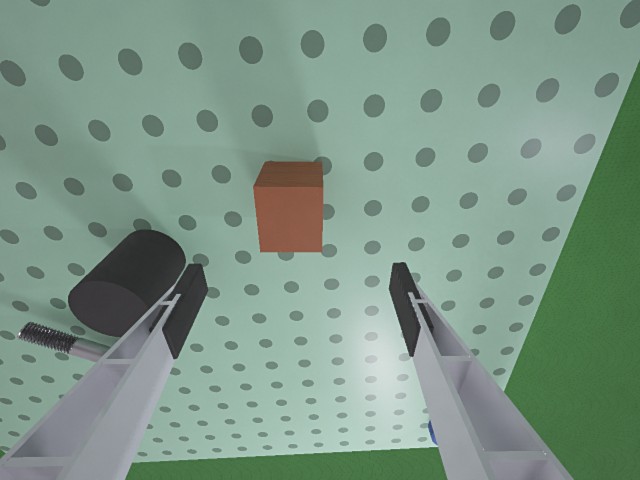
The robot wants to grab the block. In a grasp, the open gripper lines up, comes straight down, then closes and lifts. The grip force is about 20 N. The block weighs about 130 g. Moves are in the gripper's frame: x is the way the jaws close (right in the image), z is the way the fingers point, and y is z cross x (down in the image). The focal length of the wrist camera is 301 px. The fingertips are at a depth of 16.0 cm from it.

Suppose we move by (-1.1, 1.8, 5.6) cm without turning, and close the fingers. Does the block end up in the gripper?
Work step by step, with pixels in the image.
Open fingertips: (220, 247) and (356, 247)
Their height above the table: 6.4 cm
Way in: clear.
Between the pads: nothing. They close 0.8 cm short of it.
Answer: No
